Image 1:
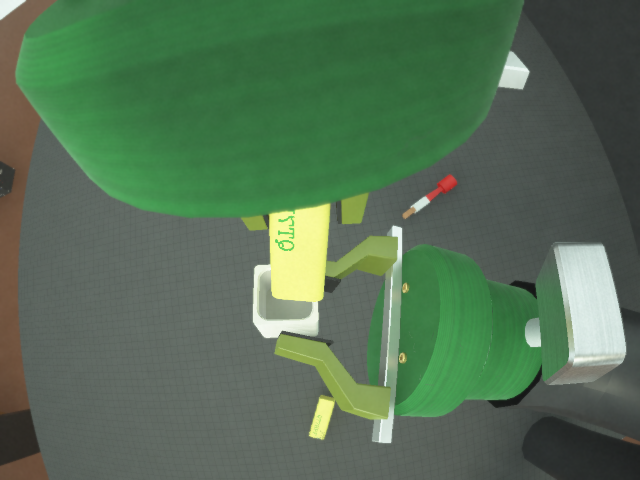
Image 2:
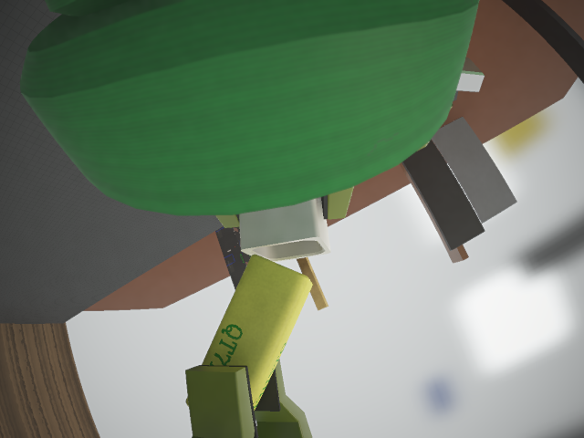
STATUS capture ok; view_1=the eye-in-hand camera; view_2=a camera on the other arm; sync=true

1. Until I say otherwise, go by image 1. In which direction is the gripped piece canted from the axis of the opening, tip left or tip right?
left

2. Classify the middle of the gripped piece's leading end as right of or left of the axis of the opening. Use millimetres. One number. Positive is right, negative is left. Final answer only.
5.9

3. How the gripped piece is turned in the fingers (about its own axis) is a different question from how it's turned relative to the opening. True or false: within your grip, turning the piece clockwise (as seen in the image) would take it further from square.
True

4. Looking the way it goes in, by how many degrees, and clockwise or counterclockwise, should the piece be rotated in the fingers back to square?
It should be rotated 3° counterclockwise back to square.

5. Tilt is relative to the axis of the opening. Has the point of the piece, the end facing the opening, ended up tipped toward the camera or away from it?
Toward the camera

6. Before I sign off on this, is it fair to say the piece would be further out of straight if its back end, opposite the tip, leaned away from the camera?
Yes

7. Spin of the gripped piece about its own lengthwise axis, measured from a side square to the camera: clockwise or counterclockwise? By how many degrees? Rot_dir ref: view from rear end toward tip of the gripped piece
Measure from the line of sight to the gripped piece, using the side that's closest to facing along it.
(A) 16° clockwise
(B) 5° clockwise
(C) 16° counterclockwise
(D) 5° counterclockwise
B

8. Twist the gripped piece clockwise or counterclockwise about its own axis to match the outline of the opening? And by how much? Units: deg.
counterclockwise, 7°

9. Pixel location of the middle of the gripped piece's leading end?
(299, 285)

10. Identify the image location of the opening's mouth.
(285, 293)

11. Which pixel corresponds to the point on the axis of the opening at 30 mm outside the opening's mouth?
(276, 260)

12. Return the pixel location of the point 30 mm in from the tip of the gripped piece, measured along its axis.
(301, 213)

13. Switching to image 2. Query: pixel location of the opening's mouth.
(289, 251)

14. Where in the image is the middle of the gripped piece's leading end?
(284, 269)

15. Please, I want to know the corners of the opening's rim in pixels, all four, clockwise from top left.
(247, 250), (313, 239), (325, 252), (270, 261)

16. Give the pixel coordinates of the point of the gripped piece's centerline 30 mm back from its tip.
(244, 355)

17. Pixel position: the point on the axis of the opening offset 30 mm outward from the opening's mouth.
(298, 341)

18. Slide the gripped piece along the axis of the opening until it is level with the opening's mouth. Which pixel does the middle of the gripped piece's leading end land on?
(282, 248)

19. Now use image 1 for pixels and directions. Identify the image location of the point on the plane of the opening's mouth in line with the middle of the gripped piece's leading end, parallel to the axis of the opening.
(299, 291)

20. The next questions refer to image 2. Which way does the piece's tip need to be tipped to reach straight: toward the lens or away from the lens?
Away from the lens, by 4°.

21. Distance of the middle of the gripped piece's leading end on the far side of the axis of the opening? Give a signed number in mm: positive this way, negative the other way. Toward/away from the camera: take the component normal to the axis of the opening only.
-5.5
